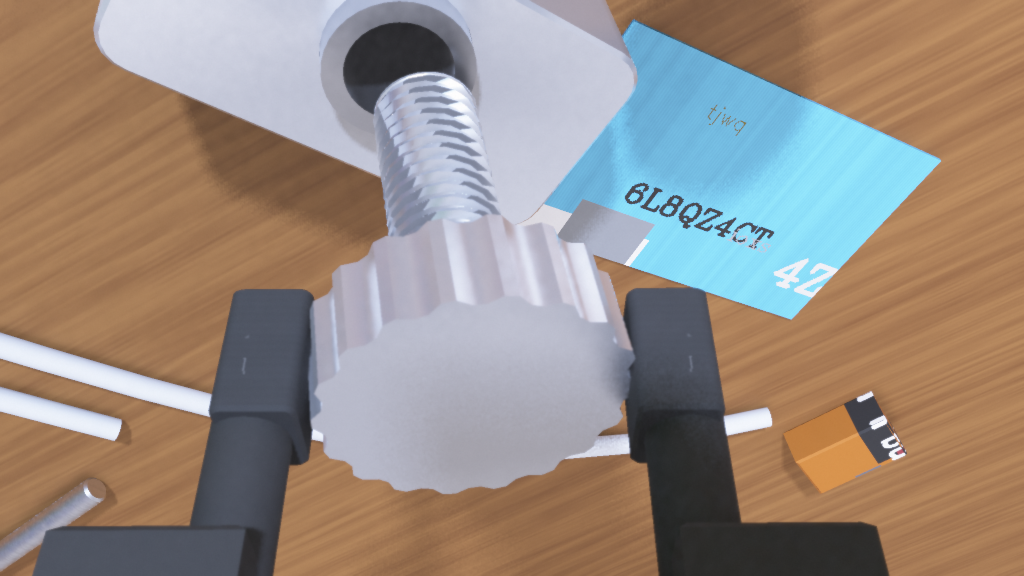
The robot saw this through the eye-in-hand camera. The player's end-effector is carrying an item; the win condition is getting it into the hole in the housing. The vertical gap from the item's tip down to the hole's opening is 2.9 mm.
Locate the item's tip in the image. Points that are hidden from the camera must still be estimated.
[424, 111]

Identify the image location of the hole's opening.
[399, 72]

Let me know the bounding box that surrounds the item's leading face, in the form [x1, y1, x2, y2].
[377, 72, 471, 148]

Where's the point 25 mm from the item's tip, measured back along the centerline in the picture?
[445, 226]

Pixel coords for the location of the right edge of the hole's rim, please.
[454, 64]

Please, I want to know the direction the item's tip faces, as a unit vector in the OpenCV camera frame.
[-0.17, -0.74, 0.66]

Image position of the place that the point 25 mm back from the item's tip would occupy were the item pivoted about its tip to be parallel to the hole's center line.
[442, 216]

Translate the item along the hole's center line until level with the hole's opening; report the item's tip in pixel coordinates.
[422, 101]

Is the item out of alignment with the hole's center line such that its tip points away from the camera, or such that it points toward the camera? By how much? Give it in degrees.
5° toward

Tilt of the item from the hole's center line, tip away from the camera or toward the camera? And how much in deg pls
5° toward

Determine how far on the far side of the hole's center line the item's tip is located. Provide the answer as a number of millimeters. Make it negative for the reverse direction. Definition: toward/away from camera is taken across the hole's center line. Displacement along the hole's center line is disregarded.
5.6

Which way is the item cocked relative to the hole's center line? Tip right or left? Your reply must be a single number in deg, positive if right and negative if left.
0
